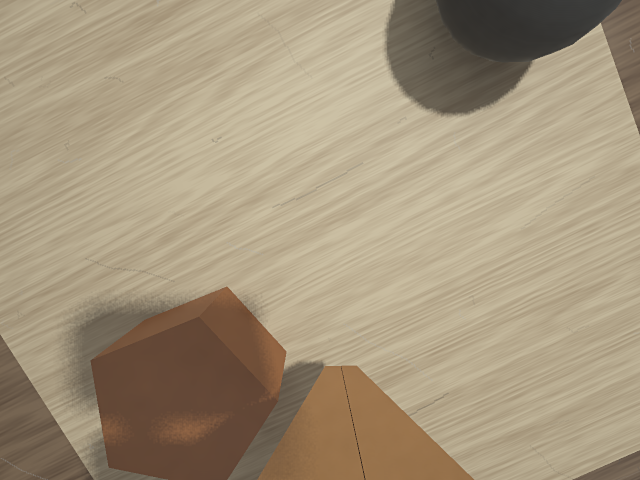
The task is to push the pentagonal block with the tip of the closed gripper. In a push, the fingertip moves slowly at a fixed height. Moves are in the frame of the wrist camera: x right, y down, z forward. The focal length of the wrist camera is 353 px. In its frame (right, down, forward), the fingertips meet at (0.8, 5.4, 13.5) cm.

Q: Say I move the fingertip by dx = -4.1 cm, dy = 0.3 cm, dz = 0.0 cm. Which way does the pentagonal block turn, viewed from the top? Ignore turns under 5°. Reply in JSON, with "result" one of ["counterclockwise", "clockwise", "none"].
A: {"result": "none"}

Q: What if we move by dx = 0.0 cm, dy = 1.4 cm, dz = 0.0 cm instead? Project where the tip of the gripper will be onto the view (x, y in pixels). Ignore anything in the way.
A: (340, 417)
